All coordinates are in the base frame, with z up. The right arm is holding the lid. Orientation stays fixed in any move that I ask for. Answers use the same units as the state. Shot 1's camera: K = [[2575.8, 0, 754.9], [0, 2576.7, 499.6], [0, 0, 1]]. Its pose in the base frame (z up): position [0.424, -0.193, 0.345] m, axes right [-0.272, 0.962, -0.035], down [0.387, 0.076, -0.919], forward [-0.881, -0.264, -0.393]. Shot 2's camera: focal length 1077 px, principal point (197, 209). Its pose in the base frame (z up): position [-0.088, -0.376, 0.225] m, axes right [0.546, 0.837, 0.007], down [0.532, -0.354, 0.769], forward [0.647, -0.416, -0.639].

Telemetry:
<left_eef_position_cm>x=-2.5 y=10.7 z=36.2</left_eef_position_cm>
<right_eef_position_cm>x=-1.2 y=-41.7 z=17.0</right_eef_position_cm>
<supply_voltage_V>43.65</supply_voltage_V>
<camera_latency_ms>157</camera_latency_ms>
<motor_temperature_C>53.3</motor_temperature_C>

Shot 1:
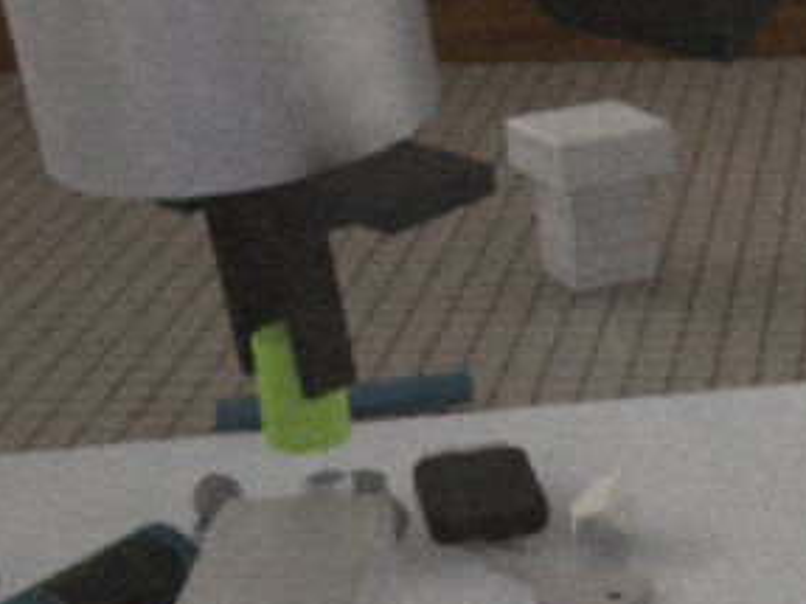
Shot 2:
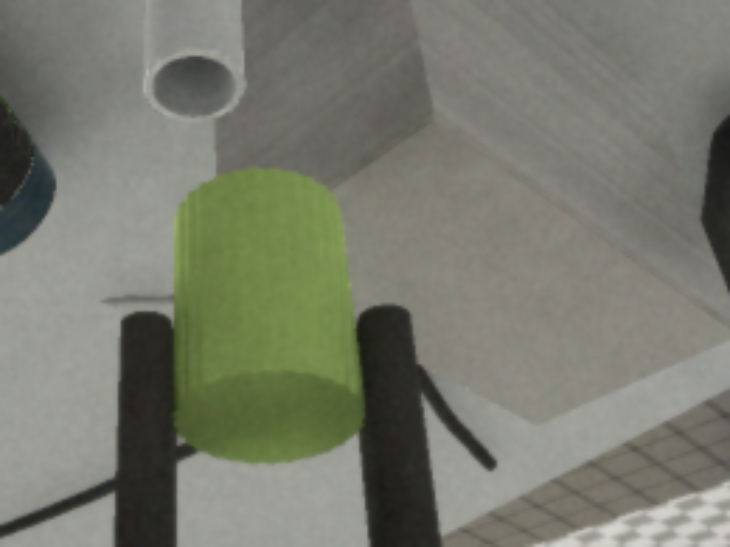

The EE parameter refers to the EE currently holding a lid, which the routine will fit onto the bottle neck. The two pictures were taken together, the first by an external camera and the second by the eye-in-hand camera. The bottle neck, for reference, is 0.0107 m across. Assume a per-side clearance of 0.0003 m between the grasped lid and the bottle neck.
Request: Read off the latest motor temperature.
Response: 53.3 C

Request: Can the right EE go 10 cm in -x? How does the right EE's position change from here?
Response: x=-10.0 y=0.0 z=0.0
